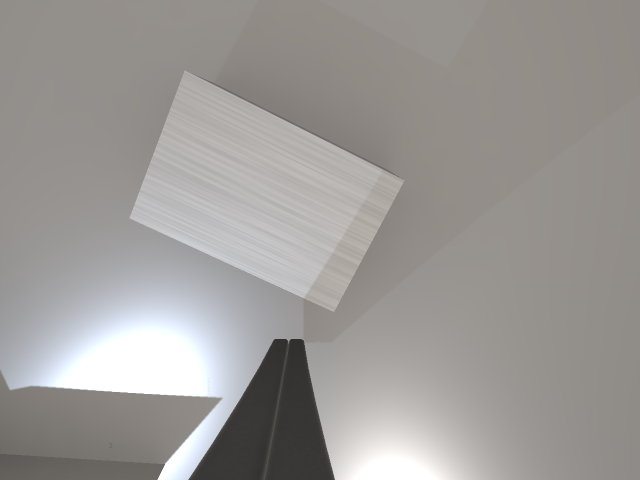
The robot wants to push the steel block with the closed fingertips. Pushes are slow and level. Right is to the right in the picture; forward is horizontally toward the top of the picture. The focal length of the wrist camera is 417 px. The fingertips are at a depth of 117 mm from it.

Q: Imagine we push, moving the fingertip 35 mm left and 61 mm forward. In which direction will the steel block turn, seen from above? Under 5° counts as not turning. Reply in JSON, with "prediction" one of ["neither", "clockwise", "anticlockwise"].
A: {"prediction": "clockwise"}

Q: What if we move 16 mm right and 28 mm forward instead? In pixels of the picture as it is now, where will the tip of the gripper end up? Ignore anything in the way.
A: [346, 268]

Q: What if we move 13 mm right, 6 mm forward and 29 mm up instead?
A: [337, 412]

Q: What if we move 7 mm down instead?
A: [291, 350]
